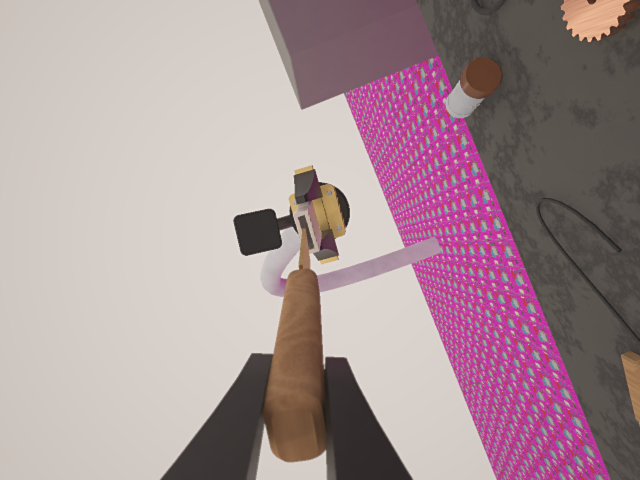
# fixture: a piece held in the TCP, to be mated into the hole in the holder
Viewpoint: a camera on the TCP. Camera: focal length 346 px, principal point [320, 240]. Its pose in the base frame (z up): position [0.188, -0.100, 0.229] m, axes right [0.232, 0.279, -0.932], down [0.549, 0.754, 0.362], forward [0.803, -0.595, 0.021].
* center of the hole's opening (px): [306, 232]
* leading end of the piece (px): [306, 240]
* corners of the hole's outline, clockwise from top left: [297, 216], [304, 215], [314, 248], [308, 250]
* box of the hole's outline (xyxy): [297, 215, 314, 250]
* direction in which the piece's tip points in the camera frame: [-0.02, -0.28, 0.96]
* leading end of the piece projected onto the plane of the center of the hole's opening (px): [307, 236]
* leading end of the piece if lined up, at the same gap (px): [305, 236]
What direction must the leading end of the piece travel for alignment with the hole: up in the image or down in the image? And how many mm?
up, 2.5 mm
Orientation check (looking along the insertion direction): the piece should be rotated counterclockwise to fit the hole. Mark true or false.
True
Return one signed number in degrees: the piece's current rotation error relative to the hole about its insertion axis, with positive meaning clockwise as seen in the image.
8
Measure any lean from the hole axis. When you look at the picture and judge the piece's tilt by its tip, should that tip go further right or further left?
The tip should go further right.
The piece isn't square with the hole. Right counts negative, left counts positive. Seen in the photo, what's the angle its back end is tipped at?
-3°
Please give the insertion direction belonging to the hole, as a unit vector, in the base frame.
[0.65, -0.75, -0.10]
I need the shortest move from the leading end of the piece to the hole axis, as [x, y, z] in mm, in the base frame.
[-2.0, -1.7, 0.0]
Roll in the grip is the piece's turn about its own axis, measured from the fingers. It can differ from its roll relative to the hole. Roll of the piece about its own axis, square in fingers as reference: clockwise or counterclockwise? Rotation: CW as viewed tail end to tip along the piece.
counterclockwise
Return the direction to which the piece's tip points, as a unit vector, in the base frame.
[0.61, -0.79, -0.06]
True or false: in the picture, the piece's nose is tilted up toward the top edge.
True
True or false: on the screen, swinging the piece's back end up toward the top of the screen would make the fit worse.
False
